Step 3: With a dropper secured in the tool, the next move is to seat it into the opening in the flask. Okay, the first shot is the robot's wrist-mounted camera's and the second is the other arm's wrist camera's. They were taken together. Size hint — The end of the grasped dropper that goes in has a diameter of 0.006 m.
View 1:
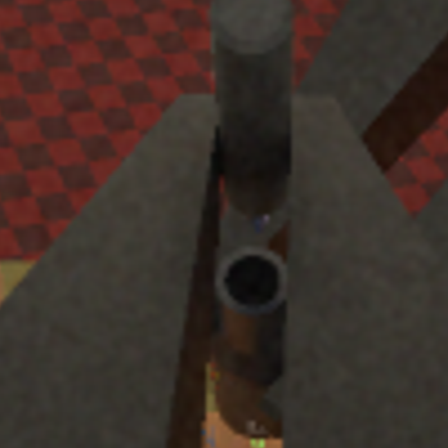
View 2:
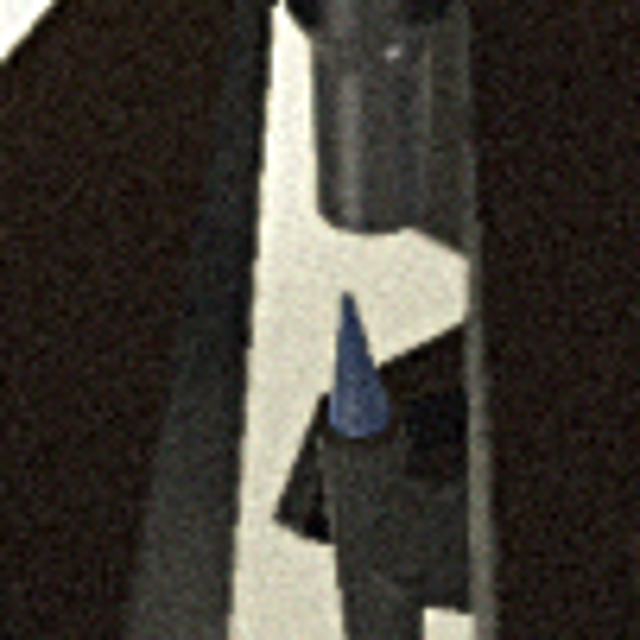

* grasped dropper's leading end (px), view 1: (258, 228)

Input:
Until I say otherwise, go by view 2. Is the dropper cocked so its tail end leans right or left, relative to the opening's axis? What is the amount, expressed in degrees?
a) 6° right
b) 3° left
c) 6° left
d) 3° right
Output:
d

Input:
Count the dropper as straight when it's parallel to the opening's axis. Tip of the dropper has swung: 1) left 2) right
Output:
1
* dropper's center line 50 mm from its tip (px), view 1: (253, 82)
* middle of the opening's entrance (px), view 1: (252, 280)
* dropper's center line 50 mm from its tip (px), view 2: (383, 623)

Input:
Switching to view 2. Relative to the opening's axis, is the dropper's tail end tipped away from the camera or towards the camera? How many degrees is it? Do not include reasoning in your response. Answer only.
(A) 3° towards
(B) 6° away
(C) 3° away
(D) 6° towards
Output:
C
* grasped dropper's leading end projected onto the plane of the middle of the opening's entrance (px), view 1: (259, 250)

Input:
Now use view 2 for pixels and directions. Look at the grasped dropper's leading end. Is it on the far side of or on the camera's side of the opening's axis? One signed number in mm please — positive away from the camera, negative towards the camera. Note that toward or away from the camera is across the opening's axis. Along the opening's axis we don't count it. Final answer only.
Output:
-4
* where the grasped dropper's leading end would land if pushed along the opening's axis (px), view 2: (344, 229)
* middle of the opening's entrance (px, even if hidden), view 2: (372, 200)
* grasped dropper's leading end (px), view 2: (346, 294)
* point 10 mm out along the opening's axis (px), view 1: (251, 254)
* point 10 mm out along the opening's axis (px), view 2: (374, 283)
